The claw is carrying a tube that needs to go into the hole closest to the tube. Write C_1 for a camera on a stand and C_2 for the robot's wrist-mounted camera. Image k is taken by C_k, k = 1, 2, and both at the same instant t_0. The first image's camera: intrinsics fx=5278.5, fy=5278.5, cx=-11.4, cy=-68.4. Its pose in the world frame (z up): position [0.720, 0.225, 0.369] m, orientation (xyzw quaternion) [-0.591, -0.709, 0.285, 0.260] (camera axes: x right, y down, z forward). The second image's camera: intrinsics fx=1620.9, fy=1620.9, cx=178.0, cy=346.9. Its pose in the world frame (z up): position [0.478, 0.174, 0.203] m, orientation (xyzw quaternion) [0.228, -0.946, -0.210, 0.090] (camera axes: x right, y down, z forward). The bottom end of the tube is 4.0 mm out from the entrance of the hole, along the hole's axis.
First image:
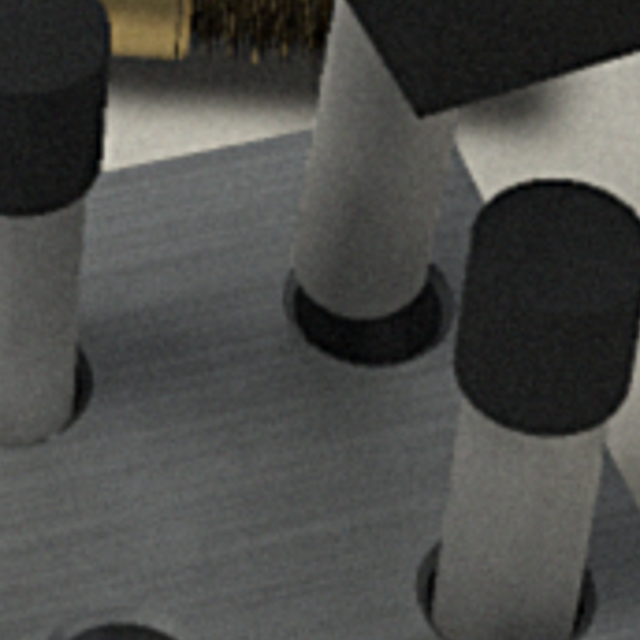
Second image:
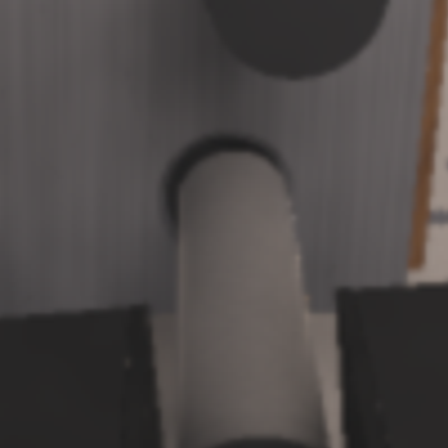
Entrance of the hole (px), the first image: (369, 302)
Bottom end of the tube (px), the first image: (357, 269)
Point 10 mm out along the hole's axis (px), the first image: (379, 218)
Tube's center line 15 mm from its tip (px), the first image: (380, 151)
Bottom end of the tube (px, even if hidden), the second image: (233, 200)
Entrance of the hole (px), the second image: (226, 197)
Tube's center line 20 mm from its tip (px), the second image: (240, 284)
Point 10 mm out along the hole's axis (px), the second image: (236, 234)
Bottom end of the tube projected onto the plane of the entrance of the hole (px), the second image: (229, 186)
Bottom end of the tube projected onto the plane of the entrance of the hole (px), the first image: (353, 302)
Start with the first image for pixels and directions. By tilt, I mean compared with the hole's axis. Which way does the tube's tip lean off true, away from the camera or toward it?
Away
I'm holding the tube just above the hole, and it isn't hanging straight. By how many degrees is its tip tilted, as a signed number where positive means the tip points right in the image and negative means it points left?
-2°
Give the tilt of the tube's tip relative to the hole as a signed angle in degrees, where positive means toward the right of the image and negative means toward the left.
-2°
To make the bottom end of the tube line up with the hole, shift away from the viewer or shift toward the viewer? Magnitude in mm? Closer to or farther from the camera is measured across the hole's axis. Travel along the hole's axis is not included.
Away, 0.2 mm
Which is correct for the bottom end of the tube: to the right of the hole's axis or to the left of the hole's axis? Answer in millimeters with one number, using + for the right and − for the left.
-1.2
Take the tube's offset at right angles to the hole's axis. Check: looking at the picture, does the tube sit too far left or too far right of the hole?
Too far left
